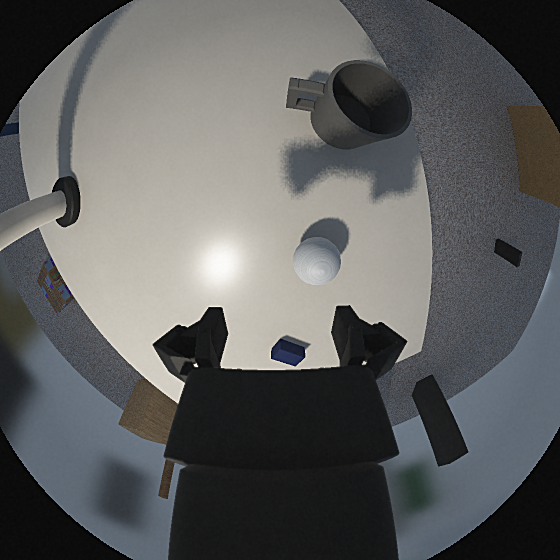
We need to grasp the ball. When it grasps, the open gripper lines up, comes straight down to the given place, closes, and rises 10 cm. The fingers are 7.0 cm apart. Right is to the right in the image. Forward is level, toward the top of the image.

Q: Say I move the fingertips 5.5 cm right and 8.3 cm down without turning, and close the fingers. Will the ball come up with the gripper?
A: No.

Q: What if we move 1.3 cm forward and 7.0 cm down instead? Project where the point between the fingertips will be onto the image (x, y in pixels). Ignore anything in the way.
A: (278, 258)

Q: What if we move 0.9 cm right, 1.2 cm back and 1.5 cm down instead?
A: (291, 320)

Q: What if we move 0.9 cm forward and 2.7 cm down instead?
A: (279, 286)

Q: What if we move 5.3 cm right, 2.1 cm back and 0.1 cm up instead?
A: (351, 341)

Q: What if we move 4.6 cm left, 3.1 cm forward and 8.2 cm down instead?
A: (229, 237)

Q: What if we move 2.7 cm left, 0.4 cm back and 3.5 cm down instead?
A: (245, 295)

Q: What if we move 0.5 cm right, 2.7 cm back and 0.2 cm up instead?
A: (286, 351)

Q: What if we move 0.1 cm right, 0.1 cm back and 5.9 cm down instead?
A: (280, 277)
